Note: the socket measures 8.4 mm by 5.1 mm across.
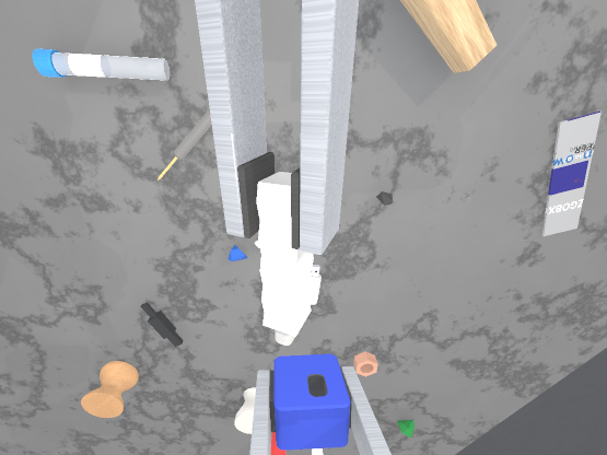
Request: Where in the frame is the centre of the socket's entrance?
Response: [317, 384]
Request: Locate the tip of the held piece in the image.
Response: [287, 334]
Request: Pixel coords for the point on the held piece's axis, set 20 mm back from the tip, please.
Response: [287, 271]
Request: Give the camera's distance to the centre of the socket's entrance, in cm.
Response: 10.0 cm
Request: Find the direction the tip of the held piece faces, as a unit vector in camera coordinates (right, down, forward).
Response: [0.01, 0.89, 0.45]
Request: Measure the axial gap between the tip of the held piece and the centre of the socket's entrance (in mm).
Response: 22.9 mm
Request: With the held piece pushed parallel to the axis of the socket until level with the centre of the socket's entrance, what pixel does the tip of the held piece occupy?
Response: [289, 401]
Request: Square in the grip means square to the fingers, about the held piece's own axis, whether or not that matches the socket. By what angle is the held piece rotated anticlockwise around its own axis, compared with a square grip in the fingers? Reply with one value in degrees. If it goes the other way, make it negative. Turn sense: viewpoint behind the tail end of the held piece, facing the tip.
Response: 0
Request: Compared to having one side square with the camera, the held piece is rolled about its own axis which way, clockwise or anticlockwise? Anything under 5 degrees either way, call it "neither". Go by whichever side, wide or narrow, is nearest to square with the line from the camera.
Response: clockwise
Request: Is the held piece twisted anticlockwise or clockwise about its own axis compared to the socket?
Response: clockwise
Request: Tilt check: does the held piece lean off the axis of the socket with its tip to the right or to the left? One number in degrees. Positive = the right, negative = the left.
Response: -2
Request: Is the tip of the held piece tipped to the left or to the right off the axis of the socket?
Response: left
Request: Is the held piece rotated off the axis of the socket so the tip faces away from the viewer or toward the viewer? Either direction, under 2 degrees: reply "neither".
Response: away
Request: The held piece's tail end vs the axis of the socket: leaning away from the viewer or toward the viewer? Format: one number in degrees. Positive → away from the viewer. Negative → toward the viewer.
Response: -9
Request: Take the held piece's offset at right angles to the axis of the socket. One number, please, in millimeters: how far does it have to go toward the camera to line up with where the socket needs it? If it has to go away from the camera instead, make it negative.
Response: -6.4 mm
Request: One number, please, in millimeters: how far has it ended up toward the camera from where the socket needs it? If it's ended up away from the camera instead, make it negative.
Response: +6.4 mm
